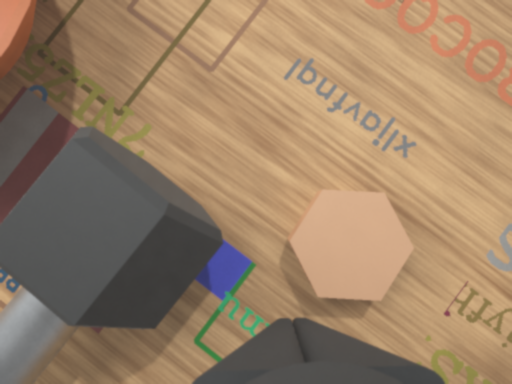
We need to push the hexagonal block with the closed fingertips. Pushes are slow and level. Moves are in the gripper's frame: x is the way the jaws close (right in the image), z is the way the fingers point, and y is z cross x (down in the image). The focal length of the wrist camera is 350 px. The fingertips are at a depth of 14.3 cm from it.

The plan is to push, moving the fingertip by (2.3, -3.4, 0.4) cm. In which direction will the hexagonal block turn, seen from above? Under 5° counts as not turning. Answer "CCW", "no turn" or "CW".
no turn

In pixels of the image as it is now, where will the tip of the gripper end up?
(344, 248)

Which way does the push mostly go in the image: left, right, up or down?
up

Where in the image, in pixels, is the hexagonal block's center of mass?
(347, 242)

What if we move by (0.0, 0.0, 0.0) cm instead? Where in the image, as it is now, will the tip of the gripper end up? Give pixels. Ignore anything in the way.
(292, 336)

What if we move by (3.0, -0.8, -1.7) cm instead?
(379, 333)

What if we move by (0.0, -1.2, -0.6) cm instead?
(292, 311)
